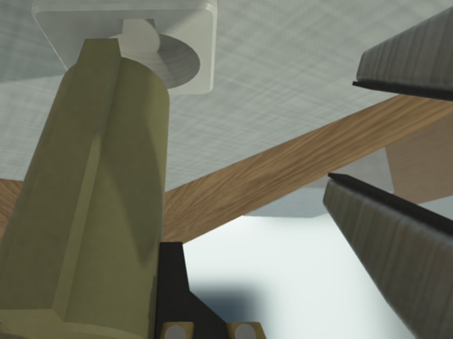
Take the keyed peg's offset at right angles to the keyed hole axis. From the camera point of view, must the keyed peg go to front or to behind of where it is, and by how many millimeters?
To front, 2.4 mm
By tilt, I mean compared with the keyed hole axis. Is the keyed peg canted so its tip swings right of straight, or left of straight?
Right
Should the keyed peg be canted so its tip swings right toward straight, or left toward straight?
Left
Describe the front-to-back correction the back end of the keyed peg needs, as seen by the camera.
Leaning away from the camera
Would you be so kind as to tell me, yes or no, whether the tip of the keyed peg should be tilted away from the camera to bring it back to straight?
No
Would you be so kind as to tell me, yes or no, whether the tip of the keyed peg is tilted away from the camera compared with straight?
Yes
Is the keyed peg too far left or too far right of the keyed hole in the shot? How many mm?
Left, 11.2 mm
